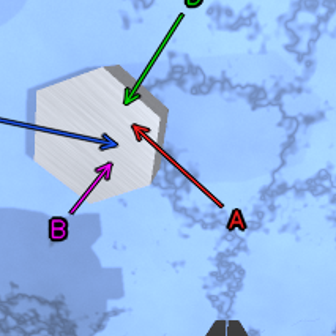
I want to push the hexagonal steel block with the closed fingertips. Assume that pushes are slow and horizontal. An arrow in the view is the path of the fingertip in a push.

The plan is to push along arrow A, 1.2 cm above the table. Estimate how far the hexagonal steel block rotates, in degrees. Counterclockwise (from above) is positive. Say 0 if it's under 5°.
16
